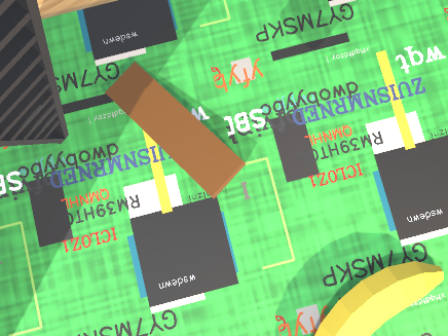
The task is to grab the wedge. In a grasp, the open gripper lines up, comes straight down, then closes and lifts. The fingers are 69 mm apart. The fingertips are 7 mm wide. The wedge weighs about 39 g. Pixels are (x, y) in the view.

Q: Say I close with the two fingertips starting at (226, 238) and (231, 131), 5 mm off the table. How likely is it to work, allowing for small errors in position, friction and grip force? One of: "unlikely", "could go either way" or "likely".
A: unlikely
